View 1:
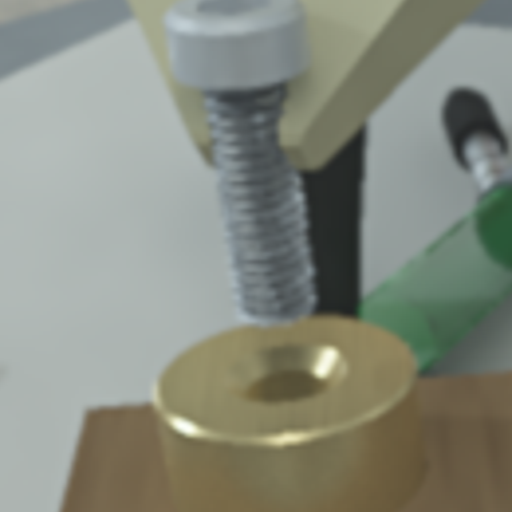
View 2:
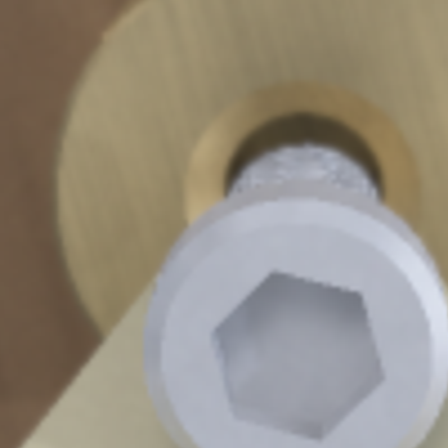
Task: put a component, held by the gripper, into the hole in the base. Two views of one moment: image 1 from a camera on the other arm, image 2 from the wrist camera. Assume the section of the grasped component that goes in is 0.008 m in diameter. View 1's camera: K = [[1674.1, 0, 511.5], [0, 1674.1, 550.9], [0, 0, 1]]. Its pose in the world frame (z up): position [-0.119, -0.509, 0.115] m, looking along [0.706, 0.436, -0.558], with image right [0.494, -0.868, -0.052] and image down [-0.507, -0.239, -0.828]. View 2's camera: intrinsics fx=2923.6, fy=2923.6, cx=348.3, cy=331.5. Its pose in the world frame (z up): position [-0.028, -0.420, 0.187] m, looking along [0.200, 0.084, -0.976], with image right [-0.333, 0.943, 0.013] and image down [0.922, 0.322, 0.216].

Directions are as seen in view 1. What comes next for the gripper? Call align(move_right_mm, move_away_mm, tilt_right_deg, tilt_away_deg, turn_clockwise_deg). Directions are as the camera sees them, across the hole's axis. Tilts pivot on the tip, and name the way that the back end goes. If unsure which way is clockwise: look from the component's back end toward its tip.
align(0.0, 0.0, 0, 0, 0)
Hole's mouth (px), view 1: (285, 373)
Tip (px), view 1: (276, 310)
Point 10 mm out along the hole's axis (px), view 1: (272, 280)
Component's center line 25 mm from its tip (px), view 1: (240, 55)
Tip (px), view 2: (303, 222)
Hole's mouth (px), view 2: (303, 198)
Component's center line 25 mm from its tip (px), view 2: (298, 331)
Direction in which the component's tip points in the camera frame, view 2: [-0.01, -0.22, 0.98]
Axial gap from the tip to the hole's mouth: 6.9 mm
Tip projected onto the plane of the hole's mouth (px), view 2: (303, 198)
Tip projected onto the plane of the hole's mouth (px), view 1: (285, 372)
